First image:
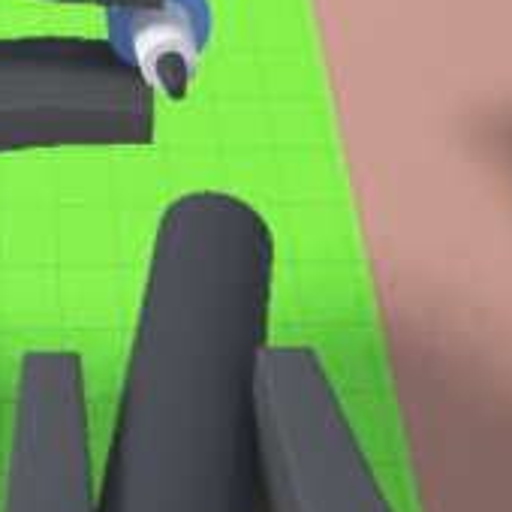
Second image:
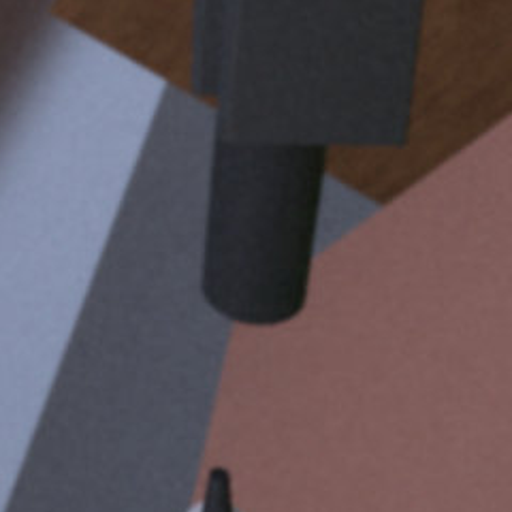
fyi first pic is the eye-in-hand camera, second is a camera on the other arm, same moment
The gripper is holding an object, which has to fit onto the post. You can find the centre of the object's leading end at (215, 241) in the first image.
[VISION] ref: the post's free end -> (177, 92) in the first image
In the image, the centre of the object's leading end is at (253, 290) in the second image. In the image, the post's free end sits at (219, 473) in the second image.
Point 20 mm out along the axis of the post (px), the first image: (201, 186)
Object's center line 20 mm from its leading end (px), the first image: (196, 366)
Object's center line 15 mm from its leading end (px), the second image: (264, 195)
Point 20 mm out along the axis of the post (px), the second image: (227, 333)
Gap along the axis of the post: 25.7 mm
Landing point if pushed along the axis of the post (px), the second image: (242, 469)
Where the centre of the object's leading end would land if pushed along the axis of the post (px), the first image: (182, 113)
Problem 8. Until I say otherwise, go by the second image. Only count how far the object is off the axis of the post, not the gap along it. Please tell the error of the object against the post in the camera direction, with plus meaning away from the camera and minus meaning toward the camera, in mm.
+1.5 mm
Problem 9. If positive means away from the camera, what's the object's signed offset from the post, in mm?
+1.5 mm
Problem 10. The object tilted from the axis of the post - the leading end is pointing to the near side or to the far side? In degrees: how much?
15.7 degrees to the far side
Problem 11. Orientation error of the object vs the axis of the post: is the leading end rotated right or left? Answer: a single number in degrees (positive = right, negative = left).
-2.2
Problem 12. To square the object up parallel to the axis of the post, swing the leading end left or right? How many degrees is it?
2.2 degrees right
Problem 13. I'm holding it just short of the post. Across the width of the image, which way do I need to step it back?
To the left.
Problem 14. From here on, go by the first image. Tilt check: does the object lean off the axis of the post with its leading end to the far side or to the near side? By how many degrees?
5.4 degrees to the far side
